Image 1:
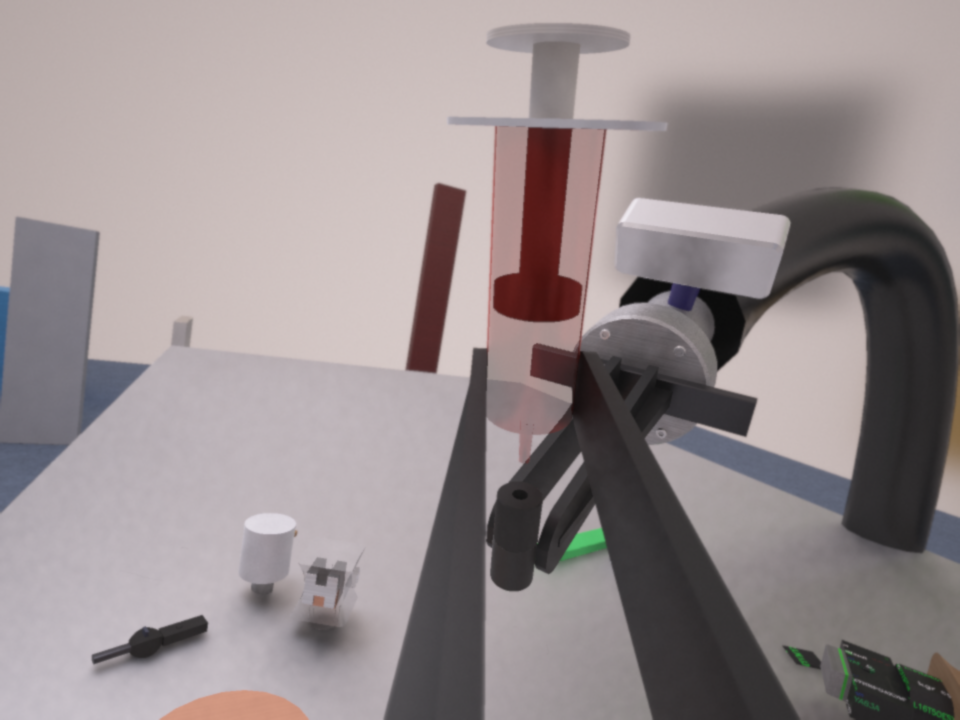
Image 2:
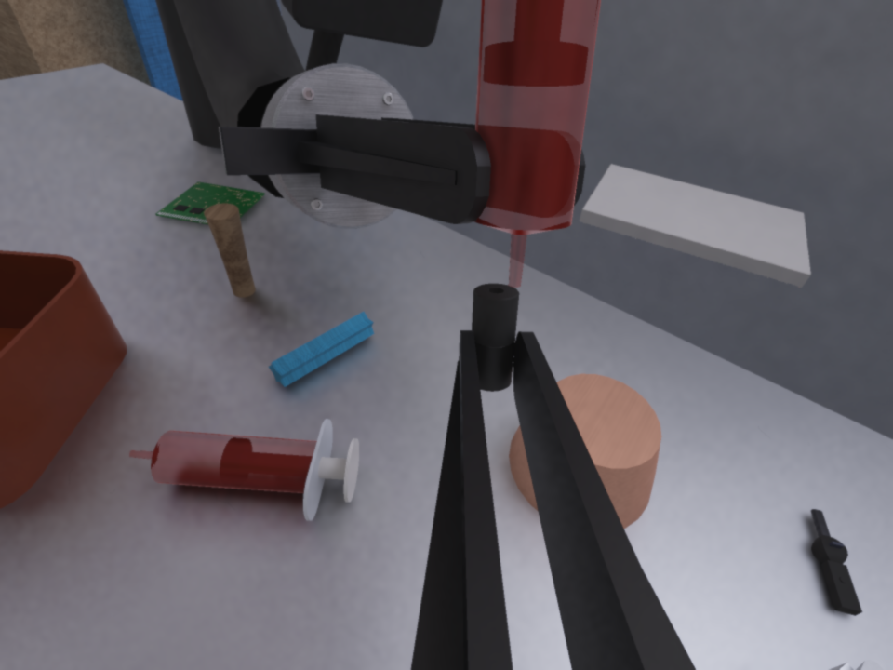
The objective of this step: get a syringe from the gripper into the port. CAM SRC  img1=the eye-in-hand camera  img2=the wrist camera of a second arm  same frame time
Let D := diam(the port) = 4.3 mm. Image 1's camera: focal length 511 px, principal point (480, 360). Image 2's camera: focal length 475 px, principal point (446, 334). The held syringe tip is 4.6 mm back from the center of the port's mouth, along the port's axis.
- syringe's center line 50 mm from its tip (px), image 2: (535, 55)
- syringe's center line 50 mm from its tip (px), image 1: (537, 288)
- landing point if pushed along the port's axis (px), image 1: (522, 474)
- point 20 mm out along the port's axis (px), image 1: (527, 429)
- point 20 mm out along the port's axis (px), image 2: (501, 215)
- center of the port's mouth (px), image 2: (496, 290)
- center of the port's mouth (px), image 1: (520, 494)
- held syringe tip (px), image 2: (514, 285)
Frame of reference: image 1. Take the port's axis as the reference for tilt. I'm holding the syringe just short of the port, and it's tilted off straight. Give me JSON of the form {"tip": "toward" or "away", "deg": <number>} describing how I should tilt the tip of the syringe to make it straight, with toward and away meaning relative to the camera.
{"tip": "toward", "deg": 2}
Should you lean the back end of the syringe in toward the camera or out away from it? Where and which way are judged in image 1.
away
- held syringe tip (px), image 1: (524, 460)
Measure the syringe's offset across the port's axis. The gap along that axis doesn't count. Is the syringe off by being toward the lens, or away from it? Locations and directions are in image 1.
Away from the lens, 9.4 mm.
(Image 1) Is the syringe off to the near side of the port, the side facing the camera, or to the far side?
far
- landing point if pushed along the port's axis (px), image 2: (513, 302)
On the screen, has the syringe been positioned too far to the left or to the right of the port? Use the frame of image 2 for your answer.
It has been positioned too far to the right.
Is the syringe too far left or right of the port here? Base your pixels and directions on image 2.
right
